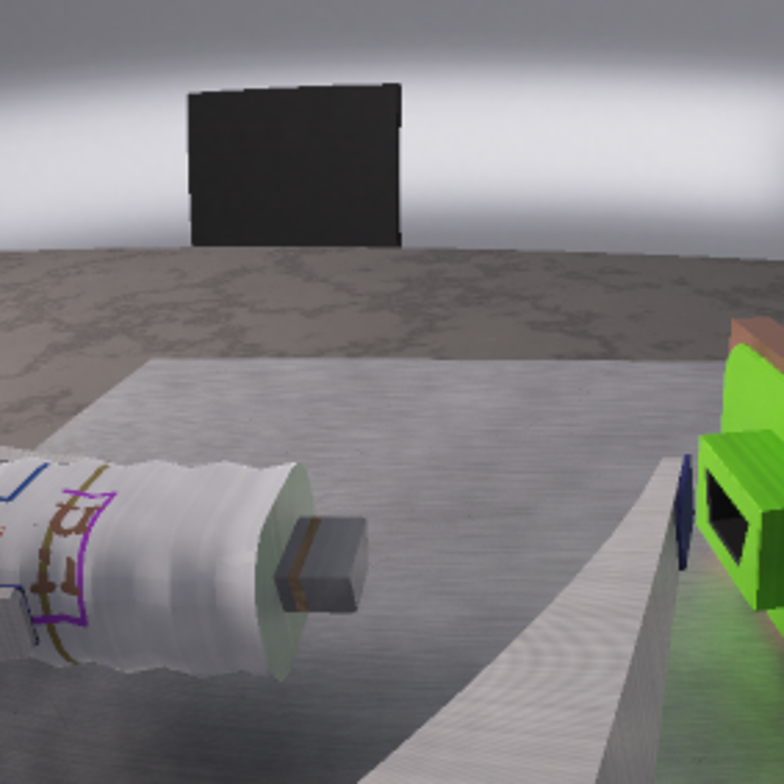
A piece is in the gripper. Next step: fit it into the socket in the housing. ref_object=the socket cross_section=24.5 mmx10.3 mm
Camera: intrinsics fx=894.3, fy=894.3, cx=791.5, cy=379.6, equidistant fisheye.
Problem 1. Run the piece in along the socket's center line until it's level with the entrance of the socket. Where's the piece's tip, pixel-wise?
(723, 532)

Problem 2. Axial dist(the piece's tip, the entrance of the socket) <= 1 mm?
no

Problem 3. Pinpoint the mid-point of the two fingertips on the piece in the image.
(64, 544)

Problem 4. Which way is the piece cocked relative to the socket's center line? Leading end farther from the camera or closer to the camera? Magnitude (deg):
closer, 5.0°

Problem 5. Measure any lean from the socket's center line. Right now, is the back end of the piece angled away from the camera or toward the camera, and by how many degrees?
Away from the camera, 5.0 degrees

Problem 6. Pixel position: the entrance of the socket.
(724, 518)

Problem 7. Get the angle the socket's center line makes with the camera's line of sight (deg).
72.1°

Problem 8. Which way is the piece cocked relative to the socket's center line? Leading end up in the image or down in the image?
down

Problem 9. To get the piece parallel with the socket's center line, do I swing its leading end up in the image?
yes

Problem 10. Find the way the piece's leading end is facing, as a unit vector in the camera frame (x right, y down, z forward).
[0.95, 0.00, 0.30]

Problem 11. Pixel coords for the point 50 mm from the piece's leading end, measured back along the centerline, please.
(115, 560)

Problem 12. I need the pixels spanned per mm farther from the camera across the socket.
1.6

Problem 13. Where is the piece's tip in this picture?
(361, 567)
